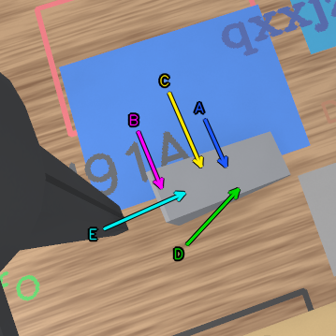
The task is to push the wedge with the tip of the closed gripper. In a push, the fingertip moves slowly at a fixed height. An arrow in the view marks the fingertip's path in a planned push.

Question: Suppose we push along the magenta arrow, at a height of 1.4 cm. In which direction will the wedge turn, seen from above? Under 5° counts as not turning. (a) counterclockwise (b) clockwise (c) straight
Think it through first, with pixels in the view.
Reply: The push goes from [138, 132] to [161, 187].
In the view, it goes mostly down.
The center of mass is at [208, 182].
The push's line passes left of the center of mass.
Pushing down, left of the center of mass, turns it counterclockwise.
Answer: a
